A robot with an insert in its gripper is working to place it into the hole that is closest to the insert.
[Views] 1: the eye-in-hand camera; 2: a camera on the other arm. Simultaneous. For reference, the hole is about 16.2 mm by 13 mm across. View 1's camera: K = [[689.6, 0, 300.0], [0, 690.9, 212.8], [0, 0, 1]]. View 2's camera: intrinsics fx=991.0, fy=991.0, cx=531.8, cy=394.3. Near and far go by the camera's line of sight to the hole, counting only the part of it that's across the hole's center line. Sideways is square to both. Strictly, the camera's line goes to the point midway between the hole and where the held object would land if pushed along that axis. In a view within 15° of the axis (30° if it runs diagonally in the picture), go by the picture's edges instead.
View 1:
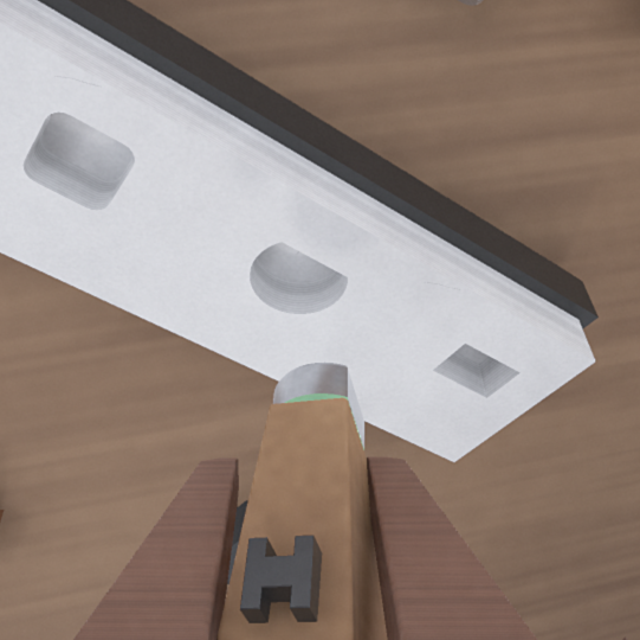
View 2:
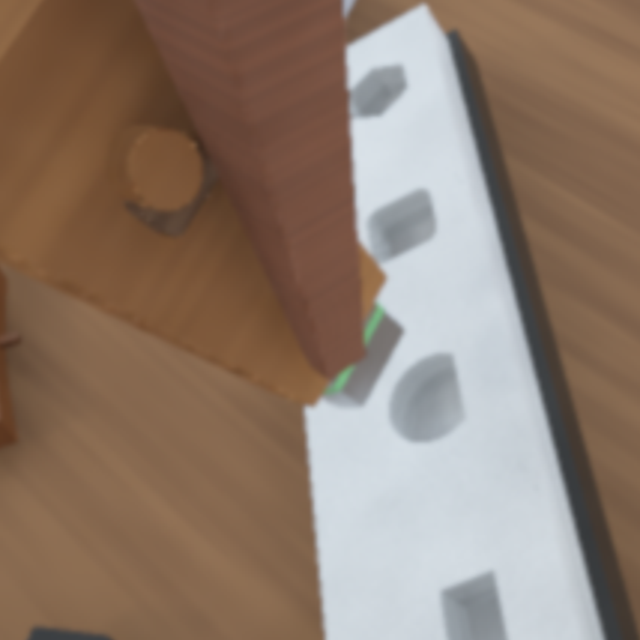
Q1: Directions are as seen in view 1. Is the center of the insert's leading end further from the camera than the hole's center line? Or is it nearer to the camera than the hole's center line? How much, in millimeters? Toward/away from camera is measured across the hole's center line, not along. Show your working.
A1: View 1: tip at (326, 394), hole at (298, 278)
View 2: tip at (364, 362), hole at (432, 396)
Let g be the gap along the axis, d the offset away from view 1's camera, and s the offset to the right in view 1
s ≈ 4.7 mm
In view 1 it looks 16.2 mm out along the axis: 0.67 g + 0.74 d - 0.02 s = 16.2
In view 2 it looks 3.0 mm across the axis (down is positive): 1.0 d - 0.08 s = 3.0
Solving: g = 20.6 mm, d = 3.4 mm
Final answer: 3.4 mm further

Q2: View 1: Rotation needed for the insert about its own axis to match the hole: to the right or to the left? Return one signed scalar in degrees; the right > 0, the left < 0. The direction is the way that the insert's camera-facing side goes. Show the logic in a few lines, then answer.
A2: Across its tip, its midline runs from (289, 397) to (365, 390)
Matched to the hole, that would run from (305, 412) to (350, 375)
So it's rolled about 43° to the right
Final answer: -43

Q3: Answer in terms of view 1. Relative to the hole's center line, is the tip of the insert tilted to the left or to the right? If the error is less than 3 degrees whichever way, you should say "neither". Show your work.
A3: Tip at (326, 394)
30 mm back along its center line: (316, 623)
If it were straight, that would be at (327, 618)
The difference has a component of 10.3 px to the left
At about 9.23 px/mm, that's 10.3 / 9.23 = 1.1 mm
Its back end leans asin(1.1 / 30) = 2° that way, so its tip points to the right
Final answer: neither

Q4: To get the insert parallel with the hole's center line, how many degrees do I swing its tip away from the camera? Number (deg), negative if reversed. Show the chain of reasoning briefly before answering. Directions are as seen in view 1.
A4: If it were straight, the insert would be seen about 51° from end-on
It's seen about 54° from end-on
Its back end leans 54 - 51 = 3° further from the camera, so its tip points nearer to the camera
Final answer: 3
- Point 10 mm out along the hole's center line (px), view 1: (296, 322)
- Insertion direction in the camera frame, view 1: [0.03, -0.59, 0.80]
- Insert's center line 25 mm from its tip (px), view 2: (240, 265)
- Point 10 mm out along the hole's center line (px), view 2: (400, 366)
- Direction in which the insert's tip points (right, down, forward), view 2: [0.46, 0.44, 0.77]
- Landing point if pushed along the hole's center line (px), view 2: (436, 427)
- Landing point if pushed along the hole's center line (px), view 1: (326, 294)

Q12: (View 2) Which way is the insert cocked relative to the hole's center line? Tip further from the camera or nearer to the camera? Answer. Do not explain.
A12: Nearer

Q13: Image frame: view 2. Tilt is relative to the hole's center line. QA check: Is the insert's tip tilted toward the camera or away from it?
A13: The tip is tilted 2° toward the camera.
